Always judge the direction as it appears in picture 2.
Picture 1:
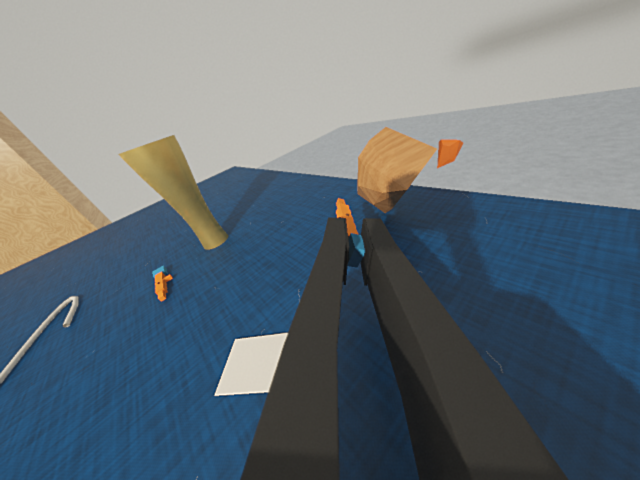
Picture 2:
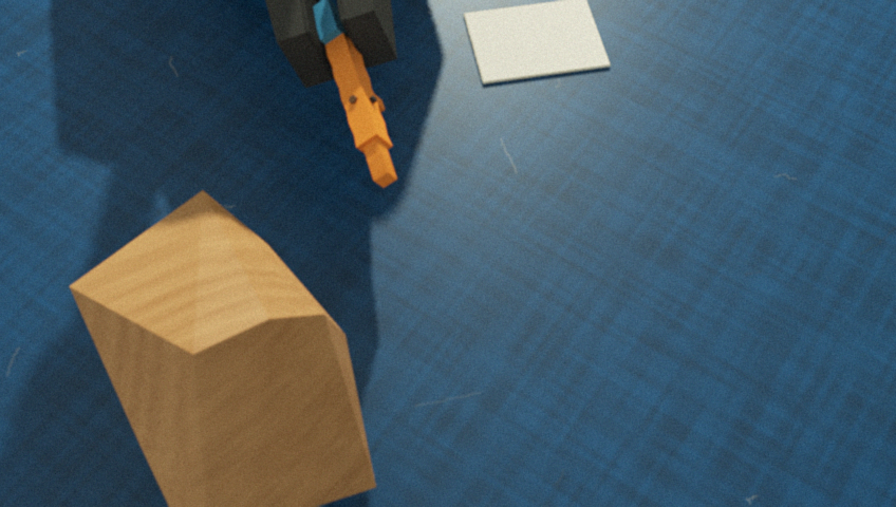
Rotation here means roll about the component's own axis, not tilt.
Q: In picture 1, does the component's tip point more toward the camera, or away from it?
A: Away

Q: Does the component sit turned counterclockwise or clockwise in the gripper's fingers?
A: Counterclockwise

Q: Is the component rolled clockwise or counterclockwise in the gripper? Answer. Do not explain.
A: Counterclockwise
